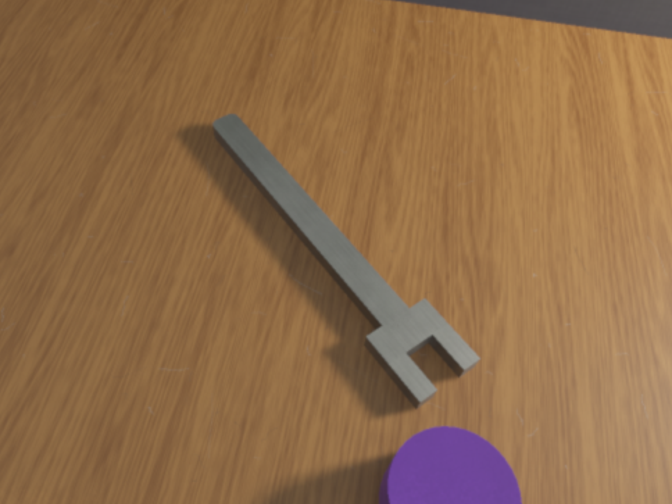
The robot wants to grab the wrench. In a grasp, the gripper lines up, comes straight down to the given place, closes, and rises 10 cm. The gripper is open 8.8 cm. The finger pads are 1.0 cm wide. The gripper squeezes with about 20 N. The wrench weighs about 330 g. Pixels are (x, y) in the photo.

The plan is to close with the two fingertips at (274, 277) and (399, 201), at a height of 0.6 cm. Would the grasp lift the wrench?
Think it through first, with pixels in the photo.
Way in: clear.
The fingers overlap it by 0.4 cm from their tips.
Width at the pads: 1.6 cm
Once gripped, the pads press on it head-on.
Weight: about 330 g
Center of mass: (330, 247), 0.2 cm horizontally from the middle of where it's gripped
The pads can hold that.
Answer: Yes.
